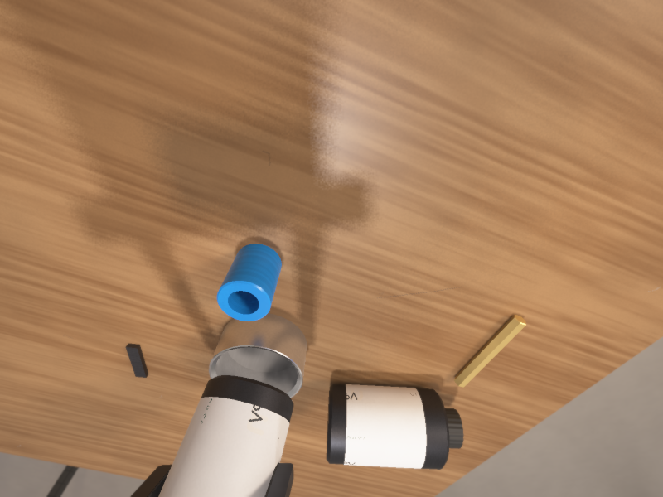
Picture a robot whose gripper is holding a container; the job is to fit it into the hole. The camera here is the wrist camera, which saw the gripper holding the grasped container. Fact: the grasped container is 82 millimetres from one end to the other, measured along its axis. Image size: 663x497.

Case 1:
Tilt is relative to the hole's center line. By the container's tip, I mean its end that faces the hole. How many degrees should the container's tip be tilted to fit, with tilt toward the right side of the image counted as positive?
-4.1°

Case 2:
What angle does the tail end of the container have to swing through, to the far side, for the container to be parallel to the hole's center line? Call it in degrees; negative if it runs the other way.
-18.5

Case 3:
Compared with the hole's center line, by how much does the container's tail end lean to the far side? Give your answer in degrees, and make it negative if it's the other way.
18.5

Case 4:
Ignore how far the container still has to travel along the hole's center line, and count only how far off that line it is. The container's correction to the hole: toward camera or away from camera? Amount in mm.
Away from camera, 8.4 mm.

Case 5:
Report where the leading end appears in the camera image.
[252, 390]

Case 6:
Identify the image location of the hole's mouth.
[255, 377]

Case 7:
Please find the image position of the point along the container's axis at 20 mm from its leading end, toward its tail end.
[237, 434]

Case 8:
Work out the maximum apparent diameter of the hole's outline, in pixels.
83 px

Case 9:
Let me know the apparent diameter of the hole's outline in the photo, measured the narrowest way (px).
50 px

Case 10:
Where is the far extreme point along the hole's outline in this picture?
[249, 400]

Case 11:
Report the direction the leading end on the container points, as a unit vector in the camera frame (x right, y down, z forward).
[0.18, -0.75, 0.64]

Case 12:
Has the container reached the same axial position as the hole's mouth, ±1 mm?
No

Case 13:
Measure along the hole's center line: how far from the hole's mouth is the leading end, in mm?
13.3 mm

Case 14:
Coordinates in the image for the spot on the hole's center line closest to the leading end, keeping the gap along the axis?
[250, 400]

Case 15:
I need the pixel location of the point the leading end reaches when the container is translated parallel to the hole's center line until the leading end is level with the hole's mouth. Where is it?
[258, 368]

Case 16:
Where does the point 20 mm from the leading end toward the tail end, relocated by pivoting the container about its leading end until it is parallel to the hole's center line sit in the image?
[241, 430]
